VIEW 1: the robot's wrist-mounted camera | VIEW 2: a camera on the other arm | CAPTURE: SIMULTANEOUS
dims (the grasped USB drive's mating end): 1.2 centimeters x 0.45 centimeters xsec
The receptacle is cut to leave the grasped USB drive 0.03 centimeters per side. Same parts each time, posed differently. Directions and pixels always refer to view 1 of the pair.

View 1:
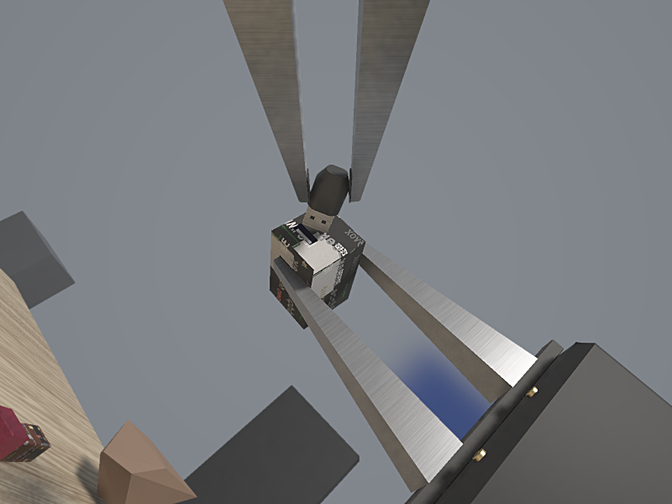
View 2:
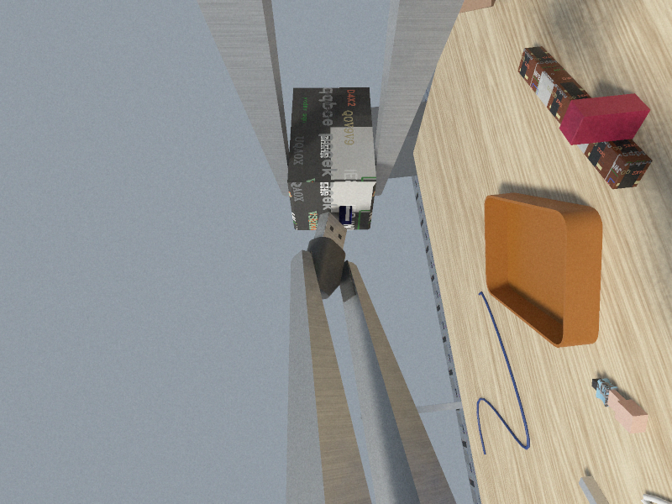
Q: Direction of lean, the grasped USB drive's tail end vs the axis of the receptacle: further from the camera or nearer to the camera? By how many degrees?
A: Further, 6 degrees

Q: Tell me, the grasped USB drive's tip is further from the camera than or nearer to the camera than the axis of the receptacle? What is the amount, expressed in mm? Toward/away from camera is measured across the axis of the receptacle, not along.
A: Further, 2.4 mm

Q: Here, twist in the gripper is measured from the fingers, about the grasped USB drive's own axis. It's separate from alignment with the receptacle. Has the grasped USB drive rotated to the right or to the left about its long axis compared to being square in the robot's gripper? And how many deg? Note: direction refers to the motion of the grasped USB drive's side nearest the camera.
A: Left, 13 degrees
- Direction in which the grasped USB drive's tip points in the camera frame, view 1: [-0.31, 0.65, 0.69]
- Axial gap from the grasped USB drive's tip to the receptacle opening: 3.8 mm

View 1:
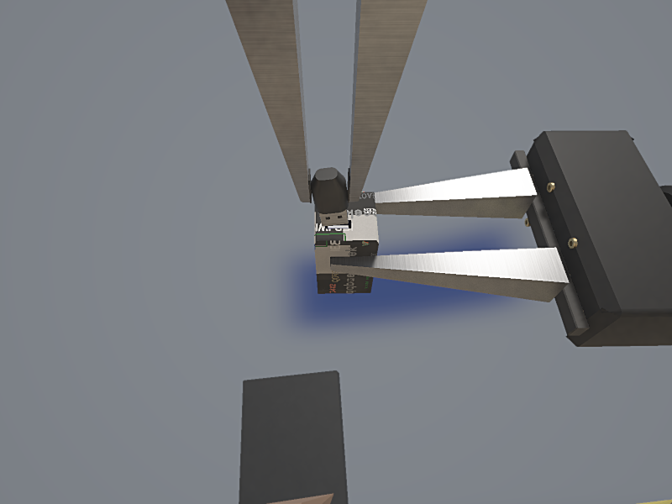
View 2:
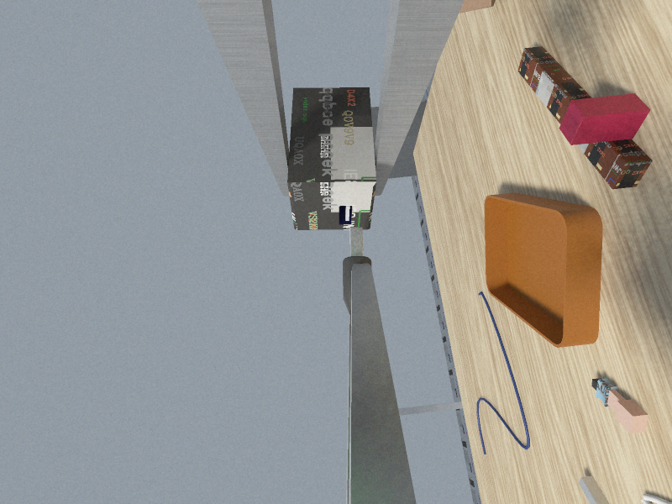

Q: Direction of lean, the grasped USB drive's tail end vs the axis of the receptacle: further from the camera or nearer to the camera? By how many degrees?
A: 0 degrees

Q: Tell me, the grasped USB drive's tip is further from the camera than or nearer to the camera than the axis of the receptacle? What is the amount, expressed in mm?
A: Nearer, 3.9 mm

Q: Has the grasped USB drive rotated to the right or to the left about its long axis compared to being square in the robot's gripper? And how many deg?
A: Right, 2 degrees
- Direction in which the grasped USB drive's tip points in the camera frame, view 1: [0.11, 0.54, 0.84]
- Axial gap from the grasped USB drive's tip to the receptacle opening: 7.5 mm
